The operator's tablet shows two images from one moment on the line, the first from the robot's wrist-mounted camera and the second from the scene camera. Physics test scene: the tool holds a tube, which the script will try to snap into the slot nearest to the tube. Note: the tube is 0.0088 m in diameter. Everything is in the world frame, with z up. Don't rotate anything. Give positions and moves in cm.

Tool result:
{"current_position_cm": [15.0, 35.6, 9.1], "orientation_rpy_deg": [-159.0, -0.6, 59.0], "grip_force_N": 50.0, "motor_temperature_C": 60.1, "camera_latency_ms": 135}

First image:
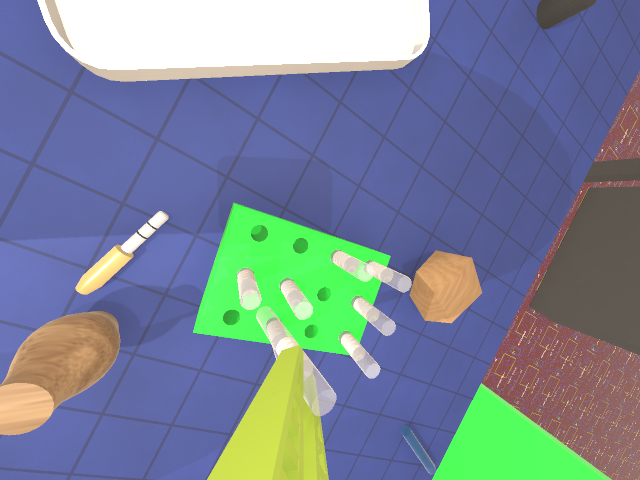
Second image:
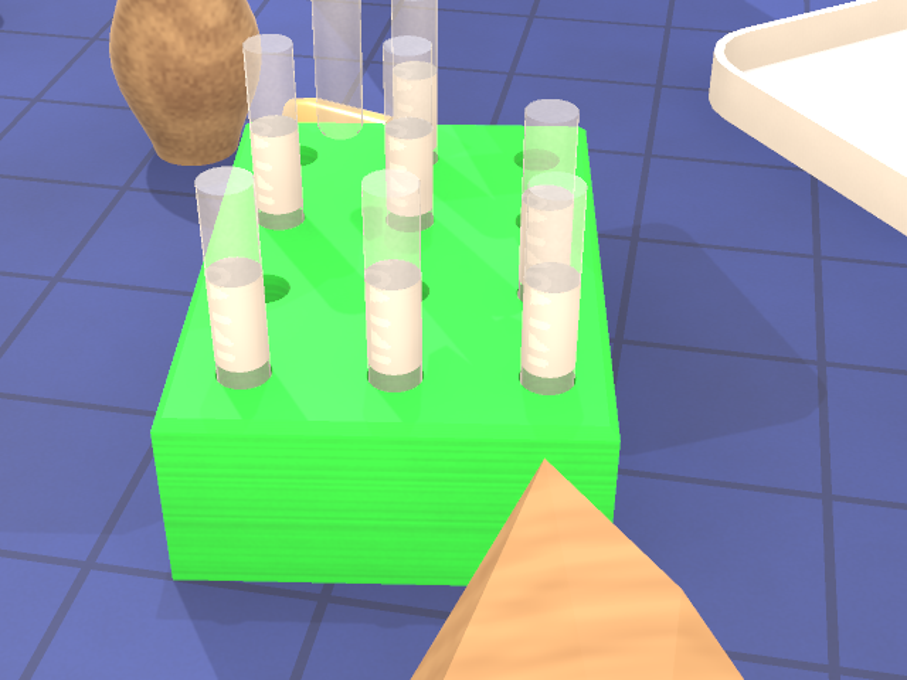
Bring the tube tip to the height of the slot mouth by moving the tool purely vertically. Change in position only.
[0.0, 0.0, -1.3]
